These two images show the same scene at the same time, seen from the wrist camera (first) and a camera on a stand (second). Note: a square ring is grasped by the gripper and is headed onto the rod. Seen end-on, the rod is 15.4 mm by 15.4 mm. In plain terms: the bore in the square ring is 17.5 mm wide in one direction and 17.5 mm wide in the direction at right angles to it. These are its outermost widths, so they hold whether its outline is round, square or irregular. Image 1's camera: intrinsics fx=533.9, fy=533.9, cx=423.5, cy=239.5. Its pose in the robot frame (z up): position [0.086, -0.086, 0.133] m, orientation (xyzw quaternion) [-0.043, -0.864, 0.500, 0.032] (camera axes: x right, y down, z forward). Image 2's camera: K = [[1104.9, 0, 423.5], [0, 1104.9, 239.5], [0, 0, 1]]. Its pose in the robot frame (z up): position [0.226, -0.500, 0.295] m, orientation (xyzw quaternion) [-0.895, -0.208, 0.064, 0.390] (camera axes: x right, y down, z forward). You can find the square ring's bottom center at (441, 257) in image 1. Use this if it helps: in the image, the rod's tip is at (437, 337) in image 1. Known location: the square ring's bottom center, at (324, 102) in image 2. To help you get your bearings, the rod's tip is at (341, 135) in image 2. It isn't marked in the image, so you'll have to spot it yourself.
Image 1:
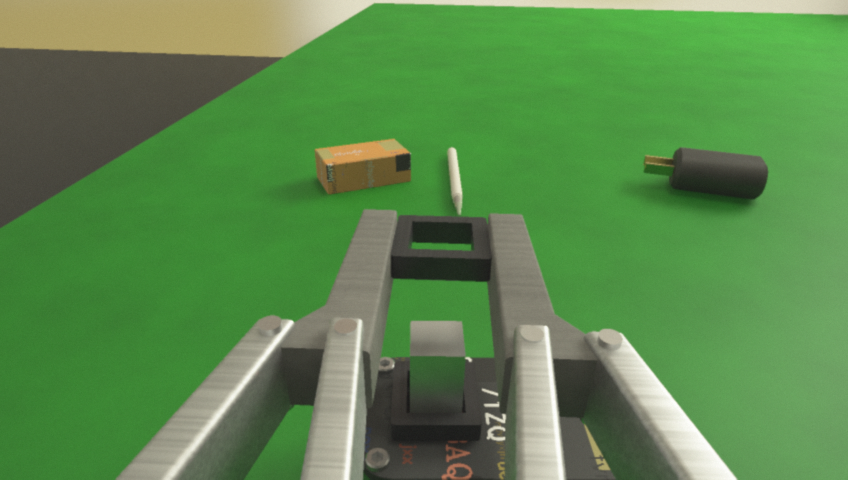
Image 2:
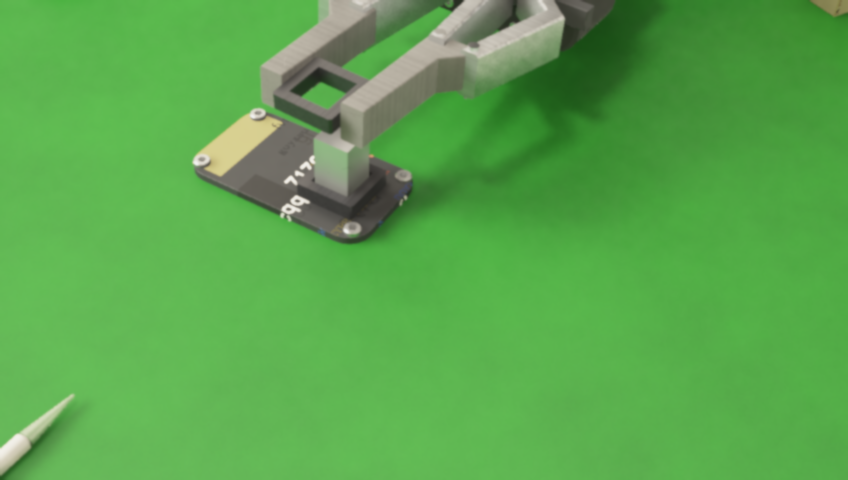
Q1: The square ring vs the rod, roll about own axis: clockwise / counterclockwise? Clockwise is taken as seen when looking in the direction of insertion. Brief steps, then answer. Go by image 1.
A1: Across its bottom, its midline runs from (394, 255) to (487, 258)
Matched to the rod, that would run from (394, 257) to (487, 257)
So it's rolled about 3° clockwise
=> Clockwise
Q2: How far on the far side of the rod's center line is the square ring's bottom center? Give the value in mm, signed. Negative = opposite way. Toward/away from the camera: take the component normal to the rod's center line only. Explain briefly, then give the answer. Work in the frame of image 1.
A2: Image 1: bottom at (441, 257), rod at (437, 337)
Image 2: bottom at (324, 102), rod at (341, 135)
Let g be the gap along the axis, d the offset away from image 1's camera, and s the offset to the right in image 1
s ≈ 0.4 mm
In image 1 it looks 22.6 mm out along the axis: 0.76 g + 0.64 d = 22.6
In image 2 it looks 11.6 mm out along the axis: 0.79 g - 0.49 d + 0.37 s = 11.6
Solving: g = 21.0 mm, d = 10.4 mm
=> 10.4
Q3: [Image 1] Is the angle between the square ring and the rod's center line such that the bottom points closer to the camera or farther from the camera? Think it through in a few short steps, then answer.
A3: If it were straight, the square ring would be seen about 58° from end-on
It's seen about 62° from end-on
Its rear end leans 62 - 58 = 4° farther from the camera, so its bottom points closer to the camera
=> Closer
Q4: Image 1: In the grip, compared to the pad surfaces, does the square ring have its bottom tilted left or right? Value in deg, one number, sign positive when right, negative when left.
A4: 0
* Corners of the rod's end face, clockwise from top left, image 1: (410, 320), (461, 321), (465, 356), (409, 356)
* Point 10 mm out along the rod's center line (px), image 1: (437, 310)
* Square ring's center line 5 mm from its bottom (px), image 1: (441, 241)
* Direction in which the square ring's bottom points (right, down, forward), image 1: [-0.01, 0.89, 0.45]
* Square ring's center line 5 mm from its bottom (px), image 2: (323, 92)
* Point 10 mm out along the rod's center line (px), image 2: (341, 114)
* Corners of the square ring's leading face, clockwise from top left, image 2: (272, 108), (317, 71), (374, 97), (331, 136)
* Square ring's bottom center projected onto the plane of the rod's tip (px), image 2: (324, 147)
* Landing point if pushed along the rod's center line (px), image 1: (439, 316)
